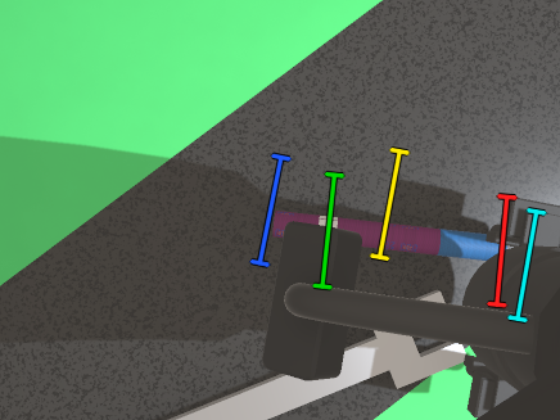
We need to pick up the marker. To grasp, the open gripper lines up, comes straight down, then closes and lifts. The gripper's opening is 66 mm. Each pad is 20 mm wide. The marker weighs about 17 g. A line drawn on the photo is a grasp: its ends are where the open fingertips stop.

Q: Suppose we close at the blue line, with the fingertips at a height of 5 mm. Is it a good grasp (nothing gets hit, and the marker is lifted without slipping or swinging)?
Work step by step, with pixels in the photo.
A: Open fingertips: [259, 263] and [281, 157]
Way in: clear.
The fingers overlap it by 11 mm from their tips.
Width at the pads: 15 mm
Once gripped, the pads press on it head-on.
Weight: about 17 g
Center of mass: [389, 236], 69 mm horizontally from the middle of where it's gripped
The pads can hold that.
Answer: Yes.
